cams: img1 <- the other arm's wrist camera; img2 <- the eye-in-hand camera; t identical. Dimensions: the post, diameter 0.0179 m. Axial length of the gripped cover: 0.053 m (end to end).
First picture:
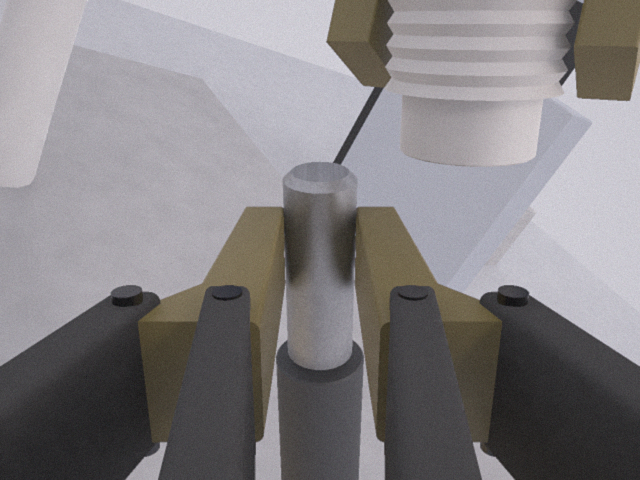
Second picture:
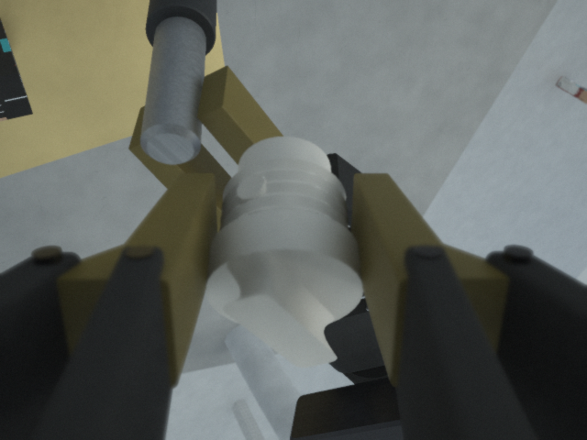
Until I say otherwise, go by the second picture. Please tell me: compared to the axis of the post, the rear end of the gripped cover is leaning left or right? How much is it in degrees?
Left, 3°
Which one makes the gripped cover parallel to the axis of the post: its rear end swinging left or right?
Right
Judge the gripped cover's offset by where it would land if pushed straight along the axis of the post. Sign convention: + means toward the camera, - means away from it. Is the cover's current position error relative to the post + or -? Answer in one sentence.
The error is +.
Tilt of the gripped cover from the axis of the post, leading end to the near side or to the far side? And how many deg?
Far side, 5°
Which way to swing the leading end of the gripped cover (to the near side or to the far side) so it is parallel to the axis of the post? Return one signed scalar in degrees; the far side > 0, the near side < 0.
-5
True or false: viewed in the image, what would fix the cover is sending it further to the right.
False
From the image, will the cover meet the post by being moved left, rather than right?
Yes
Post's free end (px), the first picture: (320,171)
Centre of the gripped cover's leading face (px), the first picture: (465,151)
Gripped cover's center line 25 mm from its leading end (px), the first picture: (477,20)
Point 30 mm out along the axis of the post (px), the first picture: (320,38)
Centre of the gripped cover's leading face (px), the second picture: (284,170)
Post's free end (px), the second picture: (170,149)
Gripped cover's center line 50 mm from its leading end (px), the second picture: (284,325)
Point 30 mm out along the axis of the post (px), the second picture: (162,233)
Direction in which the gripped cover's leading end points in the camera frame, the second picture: [-0.01, -0.78, 0.63]
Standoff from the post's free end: 10 mm
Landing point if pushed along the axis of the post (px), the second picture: (282,144)
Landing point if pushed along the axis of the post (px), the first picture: (460,197)
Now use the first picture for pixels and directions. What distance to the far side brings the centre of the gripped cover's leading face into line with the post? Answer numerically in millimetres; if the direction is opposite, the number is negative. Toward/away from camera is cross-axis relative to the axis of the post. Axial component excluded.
+12
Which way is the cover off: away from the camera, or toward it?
toward
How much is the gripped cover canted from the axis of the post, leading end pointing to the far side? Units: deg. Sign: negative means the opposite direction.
-6
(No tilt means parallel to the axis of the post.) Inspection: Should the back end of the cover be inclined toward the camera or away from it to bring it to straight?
The back end should be inclined 6° toward the camera.
